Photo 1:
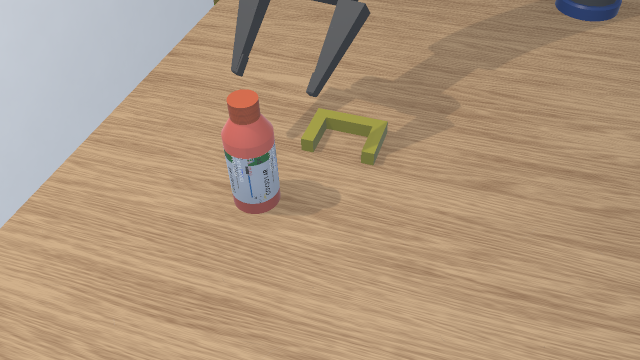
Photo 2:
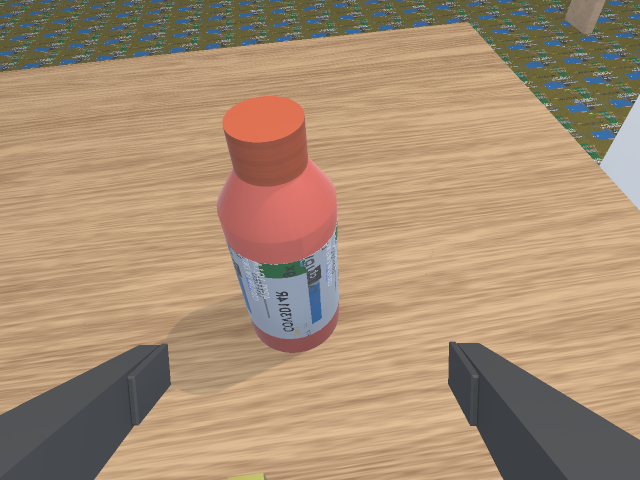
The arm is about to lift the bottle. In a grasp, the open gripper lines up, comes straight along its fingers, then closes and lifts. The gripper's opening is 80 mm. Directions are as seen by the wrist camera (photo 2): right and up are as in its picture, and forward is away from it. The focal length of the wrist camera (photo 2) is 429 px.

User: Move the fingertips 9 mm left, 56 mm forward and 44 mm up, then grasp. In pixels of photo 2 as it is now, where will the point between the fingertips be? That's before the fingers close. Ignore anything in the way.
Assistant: [289, 219]

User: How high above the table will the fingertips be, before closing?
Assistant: 77 mm

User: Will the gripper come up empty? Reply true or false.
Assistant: false
